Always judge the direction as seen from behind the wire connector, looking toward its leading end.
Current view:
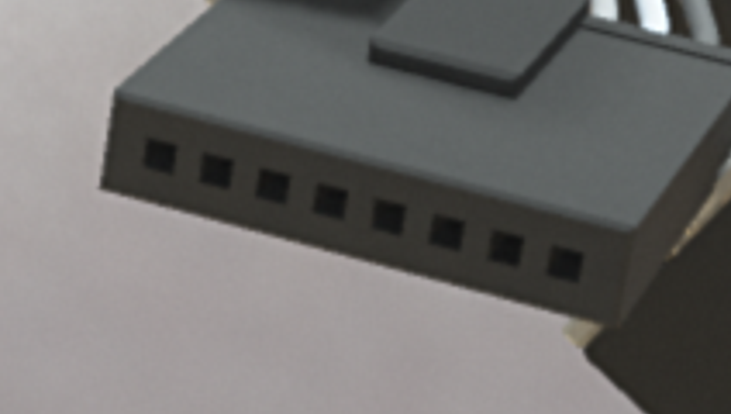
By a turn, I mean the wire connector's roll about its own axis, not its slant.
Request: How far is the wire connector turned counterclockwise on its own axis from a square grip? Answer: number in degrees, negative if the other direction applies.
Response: -31
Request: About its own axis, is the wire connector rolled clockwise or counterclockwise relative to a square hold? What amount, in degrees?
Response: clockwise, 31 deg
